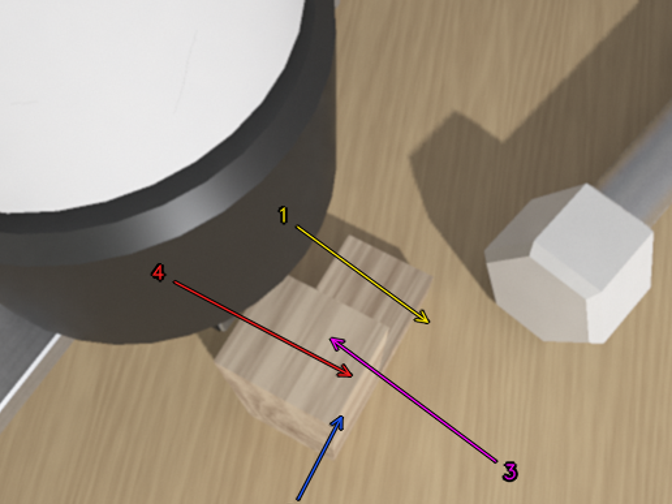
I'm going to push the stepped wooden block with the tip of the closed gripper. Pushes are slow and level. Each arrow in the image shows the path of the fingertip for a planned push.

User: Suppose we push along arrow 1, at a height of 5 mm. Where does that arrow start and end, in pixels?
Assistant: From (297, 226) to (427, 321)

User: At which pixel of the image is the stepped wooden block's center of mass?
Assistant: (322, 360)

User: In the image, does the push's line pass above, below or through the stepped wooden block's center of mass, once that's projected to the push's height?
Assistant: Above it

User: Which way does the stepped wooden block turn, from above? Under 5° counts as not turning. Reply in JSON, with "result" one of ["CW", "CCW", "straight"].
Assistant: {"result": "CW"}
